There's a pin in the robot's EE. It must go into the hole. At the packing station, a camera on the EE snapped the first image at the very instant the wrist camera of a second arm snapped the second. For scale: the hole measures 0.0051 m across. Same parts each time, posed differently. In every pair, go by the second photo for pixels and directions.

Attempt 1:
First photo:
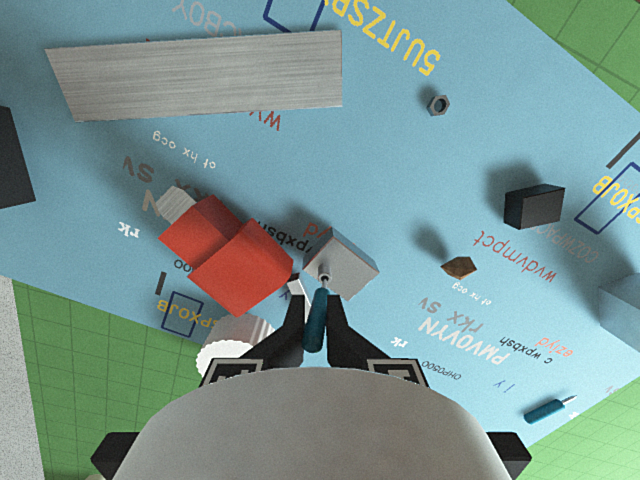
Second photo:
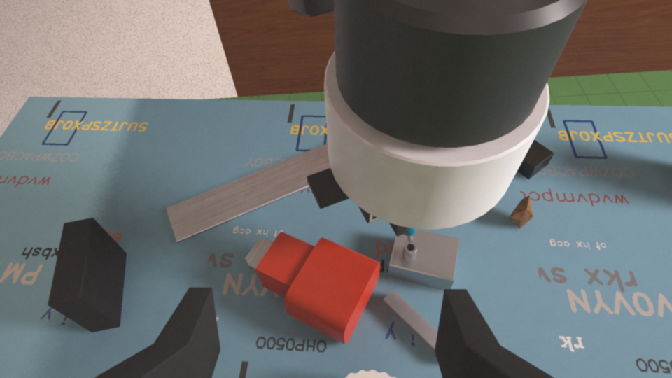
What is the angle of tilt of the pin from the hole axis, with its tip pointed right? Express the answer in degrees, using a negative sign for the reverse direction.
8.4
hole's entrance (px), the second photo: [410, 247]

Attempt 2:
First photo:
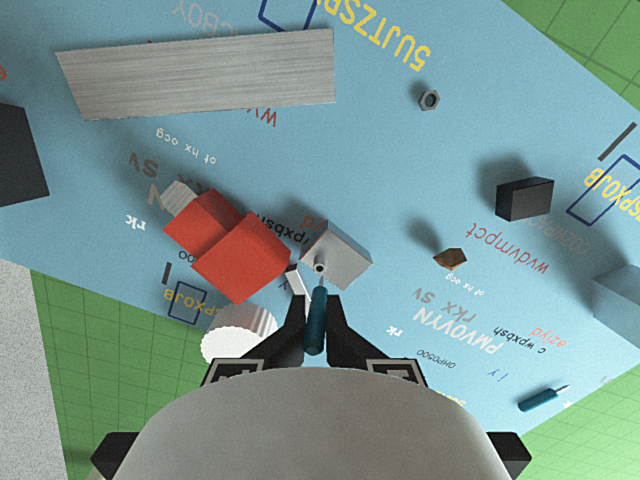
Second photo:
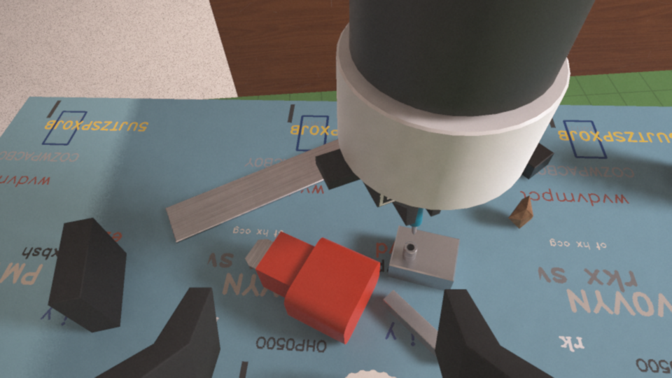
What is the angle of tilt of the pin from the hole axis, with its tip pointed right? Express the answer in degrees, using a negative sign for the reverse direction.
3.8
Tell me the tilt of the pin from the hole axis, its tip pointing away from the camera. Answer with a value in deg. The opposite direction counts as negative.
1.4
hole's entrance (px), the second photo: [410, 247]

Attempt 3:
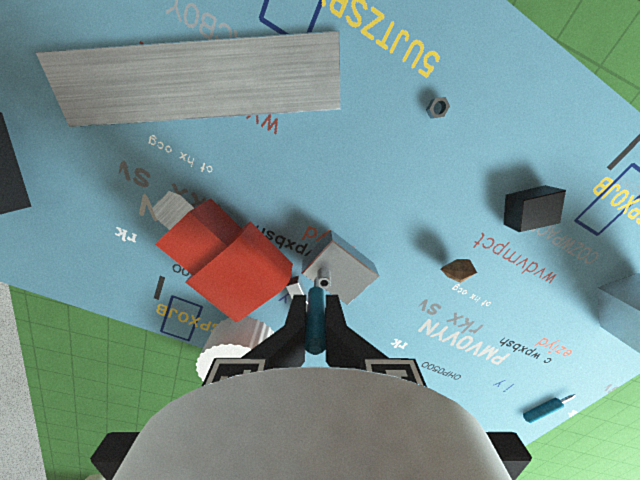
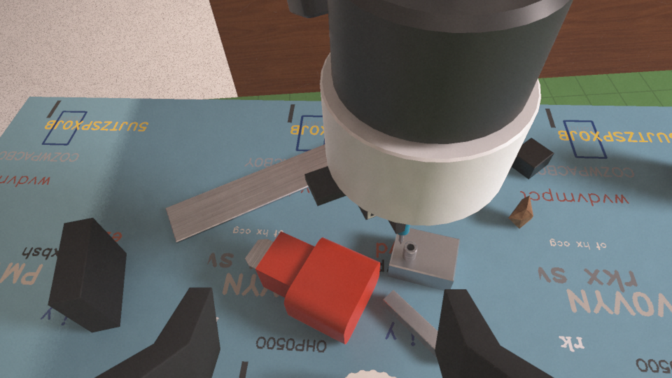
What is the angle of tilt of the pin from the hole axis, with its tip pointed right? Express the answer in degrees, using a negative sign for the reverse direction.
1.7
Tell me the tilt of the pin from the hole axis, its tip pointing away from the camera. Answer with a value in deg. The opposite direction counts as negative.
-1.8
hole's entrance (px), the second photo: [410, 247]

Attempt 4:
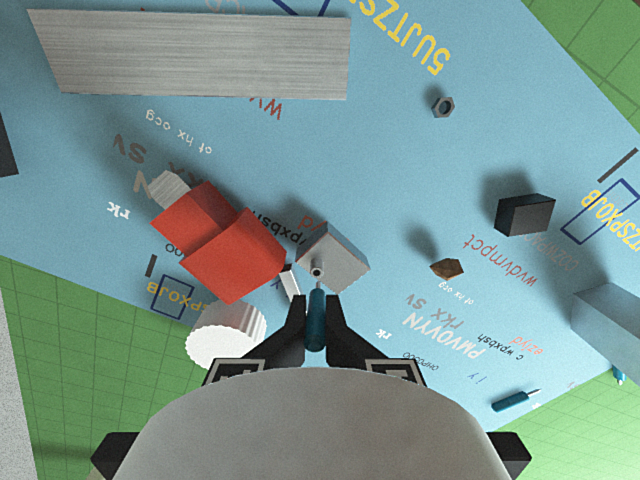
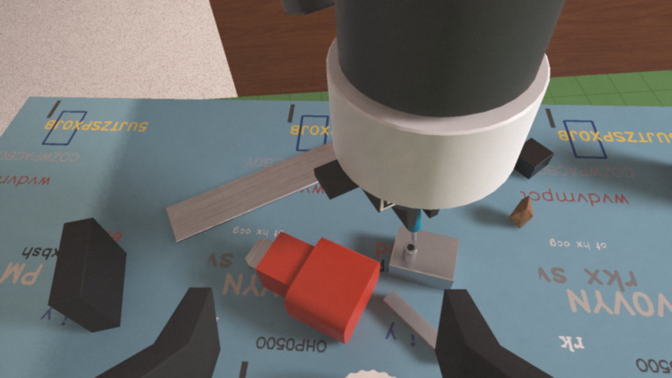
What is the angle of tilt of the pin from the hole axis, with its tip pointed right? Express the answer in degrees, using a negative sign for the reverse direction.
7.9
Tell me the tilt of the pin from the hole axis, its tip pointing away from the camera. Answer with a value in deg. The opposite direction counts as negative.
-5.8
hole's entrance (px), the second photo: [410, 247]

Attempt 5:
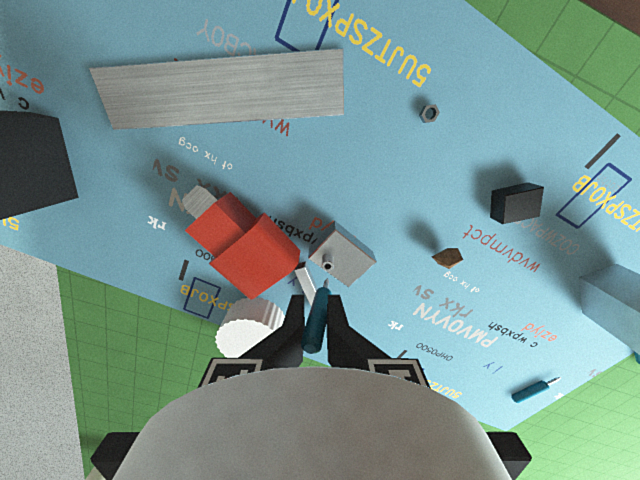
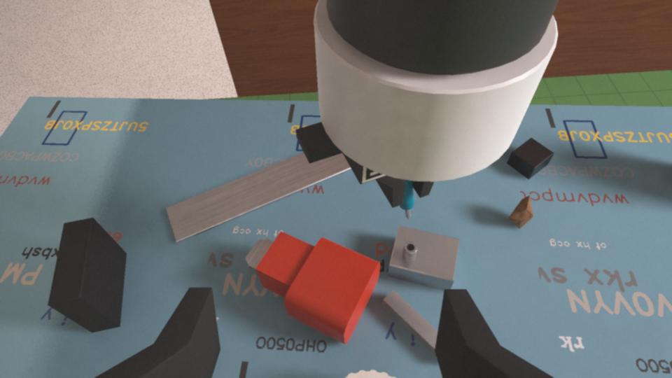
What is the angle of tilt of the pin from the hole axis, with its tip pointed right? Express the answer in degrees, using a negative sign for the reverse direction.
9.0
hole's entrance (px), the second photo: [410, 247]

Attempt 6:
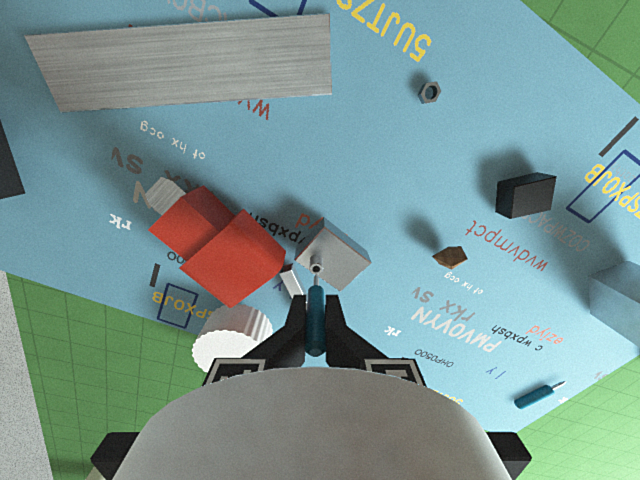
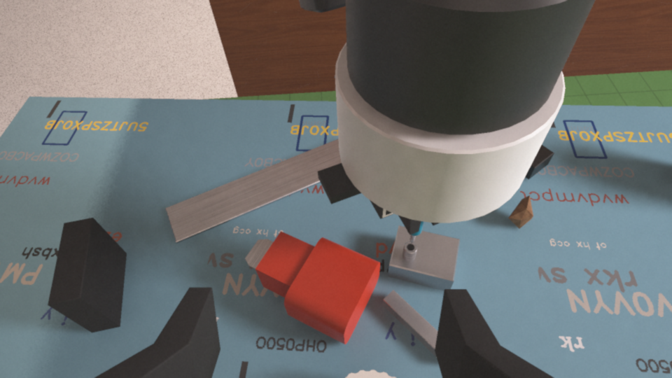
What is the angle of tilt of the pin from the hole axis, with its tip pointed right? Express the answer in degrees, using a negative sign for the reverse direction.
0.0
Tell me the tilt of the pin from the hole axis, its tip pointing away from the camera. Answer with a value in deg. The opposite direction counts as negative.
0.0
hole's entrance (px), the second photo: [410, 247]
